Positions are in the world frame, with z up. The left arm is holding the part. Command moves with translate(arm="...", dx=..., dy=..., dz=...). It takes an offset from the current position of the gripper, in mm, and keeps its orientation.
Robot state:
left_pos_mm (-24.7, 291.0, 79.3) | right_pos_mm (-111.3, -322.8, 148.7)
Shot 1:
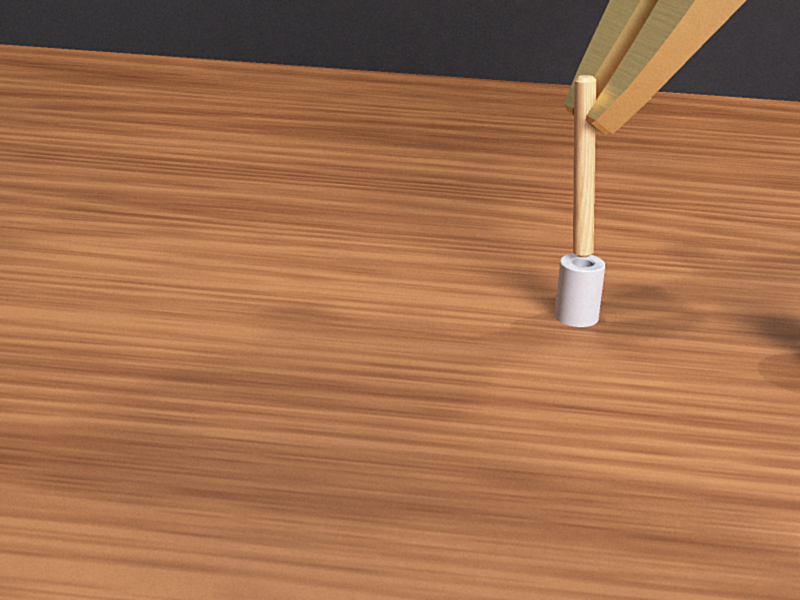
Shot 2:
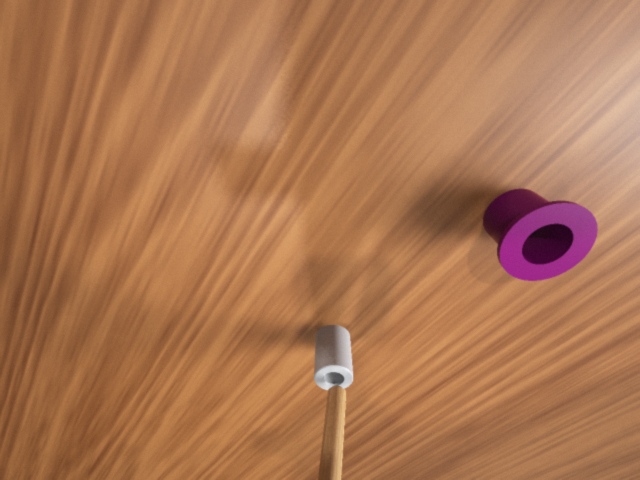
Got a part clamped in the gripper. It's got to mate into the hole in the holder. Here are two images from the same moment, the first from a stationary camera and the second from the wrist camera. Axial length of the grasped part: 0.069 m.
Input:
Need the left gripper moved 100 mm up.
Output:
translate(arm="left", dx=0.0, dy=0.0, dz=100.0)
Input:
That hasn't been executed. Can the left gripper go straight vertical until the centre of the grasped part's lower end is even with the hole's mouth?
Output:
translate(arm="left", dx=0.0, dy=0.0, dz=-3.7)
